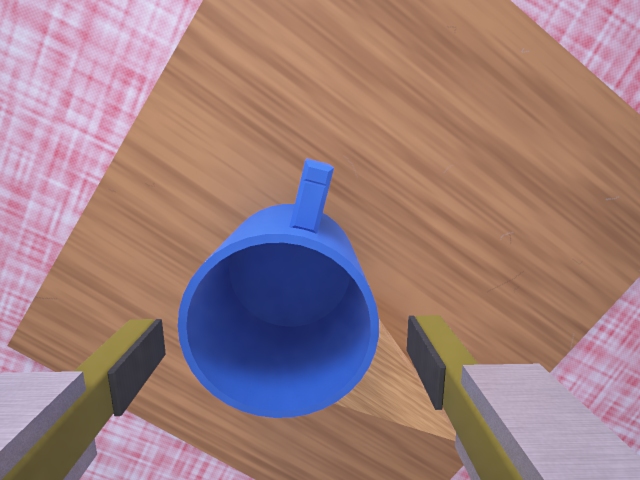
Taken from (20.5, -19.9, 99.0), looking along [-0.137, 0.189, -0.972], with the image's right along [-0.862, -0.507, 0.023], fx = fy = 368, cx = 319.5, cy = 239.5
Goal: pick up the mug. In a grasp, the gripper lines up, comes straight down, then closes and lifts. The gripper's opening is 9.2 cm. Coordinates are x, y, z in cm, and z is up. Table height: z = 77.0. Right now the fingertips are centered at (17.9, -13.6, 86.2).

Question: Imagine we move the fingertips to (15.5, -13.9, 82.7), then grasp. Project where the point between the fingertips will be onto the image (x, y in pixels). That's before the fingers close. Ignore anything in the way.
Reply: (339, 315)

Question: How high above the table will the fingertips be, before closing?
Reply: 5.7 cm

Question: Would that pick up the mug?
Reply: Yes.

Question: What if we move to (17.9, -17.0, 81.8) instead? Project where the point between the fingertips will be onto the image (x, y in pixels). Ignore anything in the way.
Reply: (328, 233)

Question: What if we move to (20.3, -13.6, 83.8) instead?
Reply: (243, 283)
